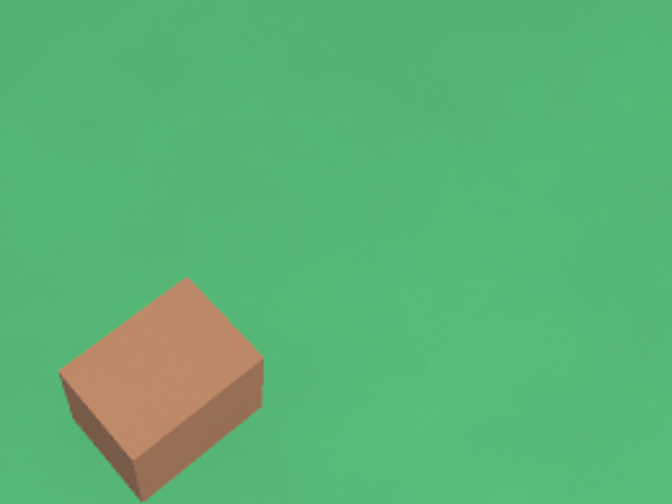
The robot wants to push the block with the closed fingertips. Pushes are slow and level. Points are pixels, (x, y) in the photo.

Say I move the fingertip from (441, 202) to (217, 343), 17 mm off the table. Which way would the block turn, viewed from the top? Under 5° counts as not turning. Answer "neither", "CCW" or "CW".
neither
